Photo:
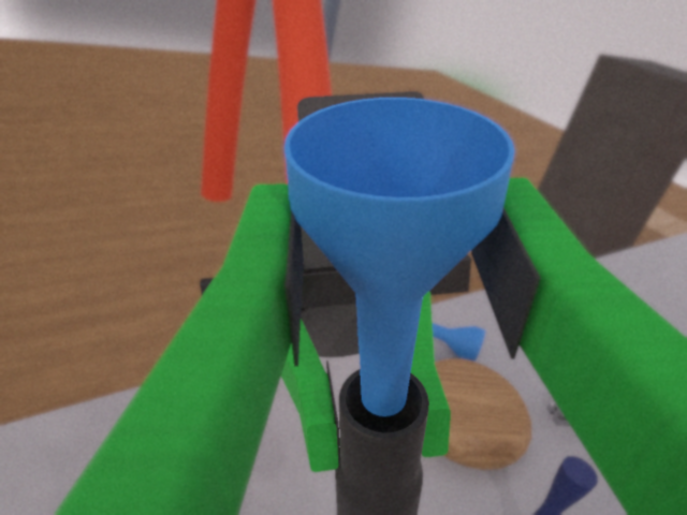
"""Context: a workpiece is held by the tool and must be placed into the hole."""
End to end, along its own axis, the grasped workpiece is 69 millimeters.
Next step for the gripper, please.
It's lined up and straight, so push it straight in.
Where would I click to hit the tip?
(383, 396)
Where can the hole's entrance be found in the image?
(383, 398)
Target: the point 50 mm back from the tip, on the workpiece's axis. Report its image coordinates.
(392, 233)
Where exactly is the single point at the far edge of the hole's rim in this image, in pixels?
(385, 368)
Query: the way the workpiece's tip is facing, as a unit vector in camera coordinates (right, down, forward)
[0.02, 0.78, 0.63]
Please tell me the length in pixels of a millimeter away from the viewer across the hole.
3.4
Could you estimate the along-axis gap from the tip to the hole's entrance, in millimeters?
0 mm
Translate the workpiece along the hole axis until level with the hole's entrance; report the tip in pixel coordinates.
(383, 397)
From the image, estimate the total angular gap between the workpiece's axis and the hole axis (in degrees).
0°
